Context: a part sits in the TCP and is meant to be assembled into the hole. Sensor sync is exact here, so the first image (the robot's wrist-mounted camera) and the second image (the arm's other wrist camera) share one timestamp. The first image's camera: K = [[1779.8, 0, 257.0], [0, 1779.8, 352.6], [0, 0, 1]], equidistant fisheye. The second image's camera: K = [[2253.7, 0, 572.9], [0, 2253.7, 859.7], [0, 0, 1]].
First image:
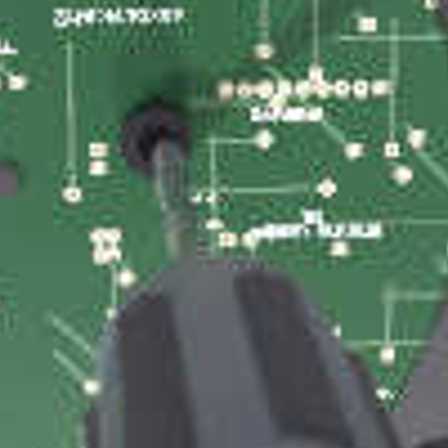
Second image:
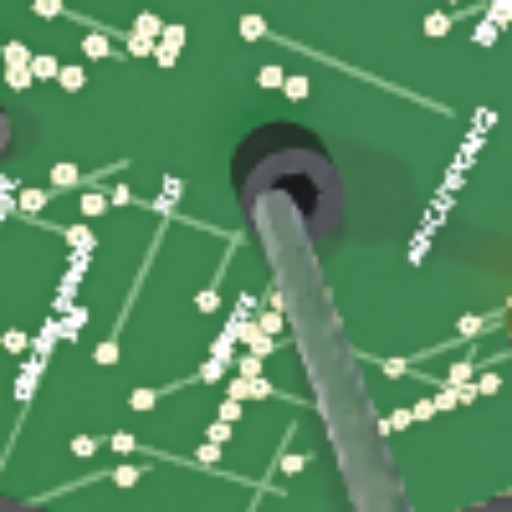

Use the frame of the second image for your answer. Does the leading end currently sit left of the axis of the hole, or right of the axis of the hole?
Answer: left
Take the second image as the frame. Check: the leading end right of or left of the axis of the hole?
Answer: left
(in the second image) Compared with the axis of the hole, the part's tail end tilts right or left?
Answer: left
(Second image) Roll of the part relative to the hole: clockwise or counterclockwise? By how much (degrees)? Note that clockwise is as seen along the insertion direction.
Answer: Unclear from this view: somewhere between 14 degrees clockwise and 15 degrees counterclockwise. I'd look again from closer, or from another side.
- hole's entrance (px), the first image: (156, 144)
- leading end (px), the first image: (166, 154)
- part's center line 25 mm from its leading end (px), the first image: (180, 211)
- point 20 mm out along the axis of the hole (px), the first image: (159, 184)
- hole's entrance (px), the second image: (293, 198)
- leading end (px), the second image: (274, 207)
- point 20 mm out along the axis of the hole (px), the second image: (346, 314)
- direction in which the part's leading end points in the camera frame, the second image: [-0.26, -0.67, 0.70]
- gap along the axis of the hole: 0.2 mm
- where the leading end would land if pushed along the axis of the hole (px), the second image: (273, 206)
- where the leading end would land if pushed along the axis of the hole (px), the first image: (166, 154)
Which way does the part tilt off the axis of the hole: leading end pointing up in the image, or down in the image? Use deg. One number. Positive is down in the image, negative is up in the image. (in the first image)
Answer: -1
